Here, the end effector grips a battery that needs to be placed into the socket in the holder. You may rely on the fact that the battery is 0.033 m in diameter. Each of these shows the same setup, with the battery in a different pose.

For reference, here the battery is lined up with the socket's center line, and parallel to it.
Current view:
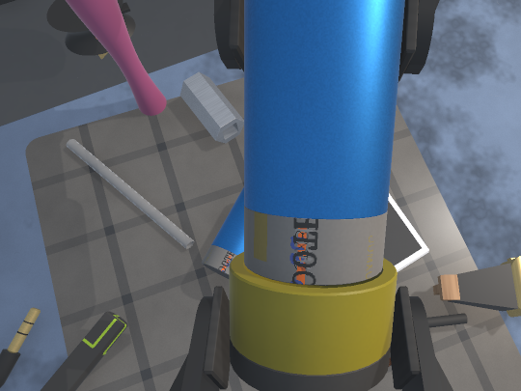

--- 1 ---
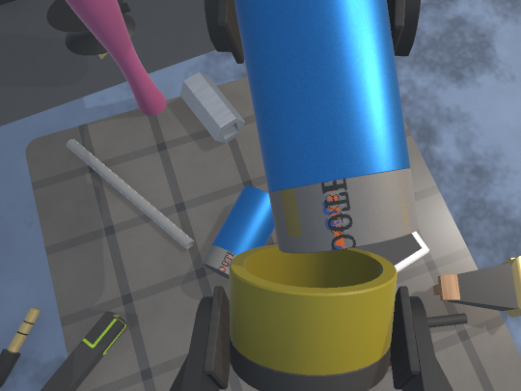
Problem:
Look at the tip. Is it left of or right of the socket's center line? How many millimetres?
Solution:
Right, 7.9 mm
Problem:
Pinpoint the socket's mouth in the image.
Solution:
[313, 263]
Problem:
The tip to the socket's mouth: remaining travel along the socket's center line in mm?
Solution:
6.4 mm

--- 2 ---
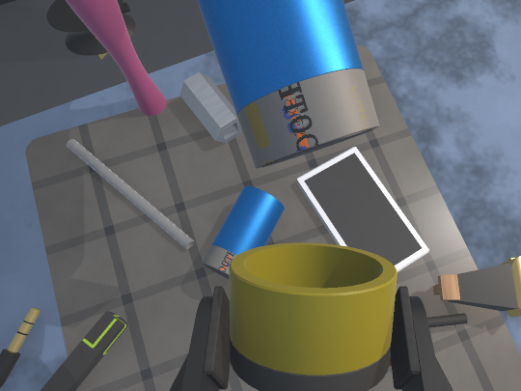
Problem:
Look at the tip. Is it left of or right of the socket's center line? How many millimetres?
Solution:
Left, 0.2 mm
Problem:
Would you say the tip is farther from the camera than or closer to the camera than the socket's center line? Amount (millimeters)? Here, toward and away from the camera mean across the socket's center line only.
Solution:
Farther, 11.8 mm
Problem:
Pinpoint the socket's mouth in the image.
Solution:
[313, 263]
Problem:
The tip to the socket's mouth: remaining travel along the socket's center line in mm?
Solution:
26.8 mm

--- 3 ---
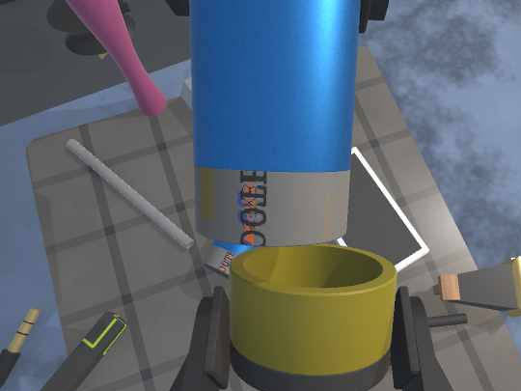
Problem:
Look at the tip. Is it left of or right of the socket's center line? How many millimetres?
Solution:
Left, 9.7 mm
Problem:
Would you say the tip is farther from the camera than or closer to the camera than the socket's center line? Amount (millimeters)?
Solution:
Closer, 5.1 mm
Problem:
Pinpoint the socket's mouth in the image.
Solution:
[313, 263]
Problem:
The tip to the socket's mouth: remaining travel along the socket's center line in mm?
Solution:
9.3 mm

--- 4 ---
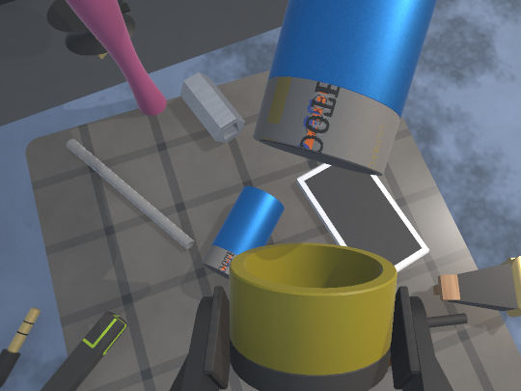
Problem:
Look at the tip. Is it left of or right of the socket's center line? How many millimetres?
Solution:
0.0 mm
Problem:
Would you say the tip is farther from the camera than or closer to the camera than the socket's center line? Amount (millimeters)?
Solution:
Farther, 7.7 mm
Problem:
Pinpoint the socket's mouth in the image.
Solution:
[313, 263]
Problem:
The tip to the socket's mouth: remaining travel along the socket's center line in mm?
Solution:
24.6 mm

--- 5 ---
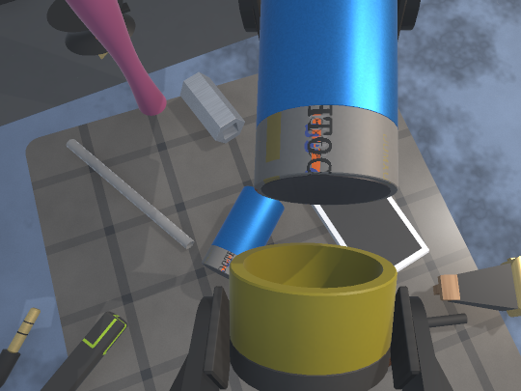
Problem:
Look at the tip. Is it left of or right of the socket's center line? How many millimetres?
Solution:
Right, 2.2 mm
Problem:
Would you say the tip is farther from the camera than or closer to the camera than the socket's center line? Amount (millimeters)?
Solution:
Farther, 0.2 mm
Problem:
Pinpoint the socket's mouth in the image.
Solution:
[313, 263]
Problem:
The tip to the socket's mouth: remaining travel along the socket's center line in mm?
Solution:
17.1 mm

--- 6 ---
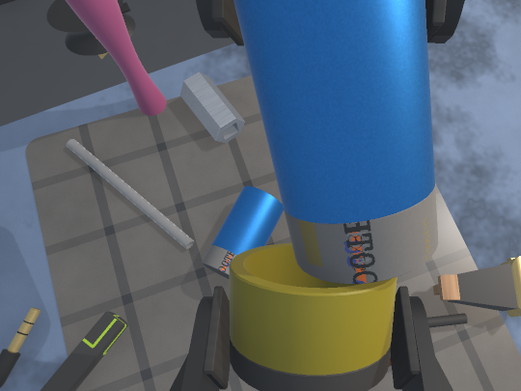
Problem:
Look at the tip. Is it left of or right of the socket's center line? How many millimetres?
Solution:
Right, 11.9 mm
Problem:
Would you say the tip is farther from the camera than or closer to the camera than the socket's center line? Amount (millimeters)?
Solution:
Closer, 0.5 mm
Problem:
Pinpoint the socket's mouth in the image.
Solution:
[313, 263]
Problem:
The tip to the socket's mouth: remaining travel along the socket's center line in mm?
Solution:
5.5 mm

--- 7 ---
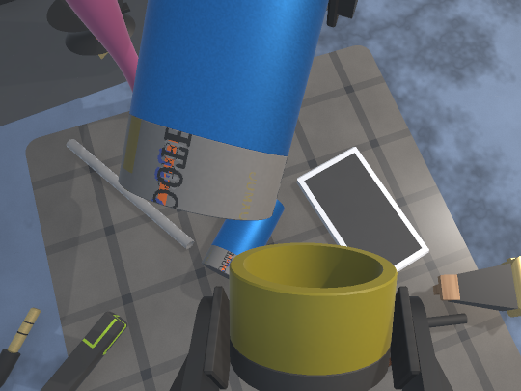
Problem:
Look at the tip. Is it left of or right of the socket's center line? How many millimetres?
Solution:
Left, 26.1 mm
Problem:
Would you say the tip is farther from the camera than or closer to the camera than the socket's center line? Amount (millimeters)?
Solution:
Closer, 1.6 mm
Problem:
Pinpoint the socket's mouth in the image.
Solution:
[313, 263]
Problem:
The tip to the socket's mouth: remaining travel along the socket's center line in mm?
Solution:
15.7 mm
